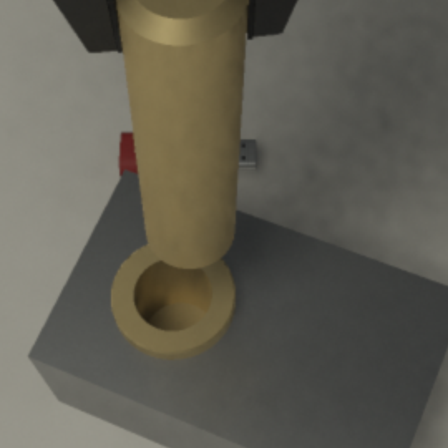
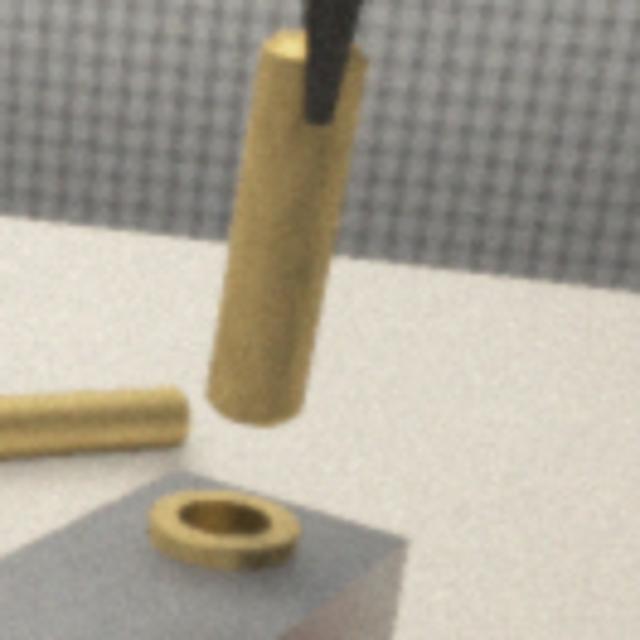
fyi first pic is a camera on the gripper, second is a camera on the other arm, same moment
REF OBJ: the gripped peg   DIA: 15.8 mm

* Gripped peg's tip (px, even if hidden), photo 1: (190,235)
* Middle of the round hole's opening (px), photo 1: (172,294)
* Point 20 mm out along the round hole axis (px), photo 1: (165,250)
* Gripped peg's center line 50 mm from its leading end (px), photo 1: (183,32)
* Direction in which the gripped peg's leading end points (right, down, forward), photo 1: [0.05, 0.36, 0.93]
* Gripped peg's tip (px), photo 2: (251,413)
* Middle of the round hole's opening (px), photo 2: (224,517)
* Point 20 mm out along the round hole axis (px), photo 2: (237,405)
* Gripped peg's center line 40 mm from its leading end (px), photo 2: (295,165)
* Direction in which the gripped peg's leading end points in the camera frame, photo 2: [-0.13, 0.90, 0.43]
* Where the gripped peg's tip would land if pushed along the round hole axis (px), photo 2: (237,530)
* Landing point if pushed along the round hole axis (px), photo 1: (195,282)
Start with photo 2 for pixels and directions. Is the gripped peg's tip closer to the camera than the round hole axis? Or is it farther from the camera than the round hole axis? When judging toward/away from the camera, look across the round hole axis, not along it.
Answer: Closer
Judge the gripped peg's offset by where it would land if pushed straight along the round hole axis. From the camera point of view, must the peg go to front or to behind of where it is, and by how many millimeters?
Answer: To behind, 5 mm
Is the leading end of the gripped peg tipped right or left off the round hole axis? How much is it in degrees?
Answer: Left, 3 degrees
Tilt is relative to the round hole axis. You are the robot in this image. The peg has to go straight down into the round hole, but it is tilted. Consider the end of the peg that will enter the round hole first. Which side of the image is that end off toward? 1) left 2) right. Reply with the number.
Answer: 1
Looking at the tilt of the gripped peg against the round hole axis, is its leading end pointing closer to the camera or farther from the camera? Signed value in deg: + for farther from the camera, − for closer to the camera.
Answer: 2
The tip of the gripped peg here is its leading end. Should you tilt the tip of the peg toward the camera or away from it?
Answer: toward
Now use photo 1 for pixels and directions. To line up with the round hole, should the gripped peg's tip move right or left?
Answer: Left
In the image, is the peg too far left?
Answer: No
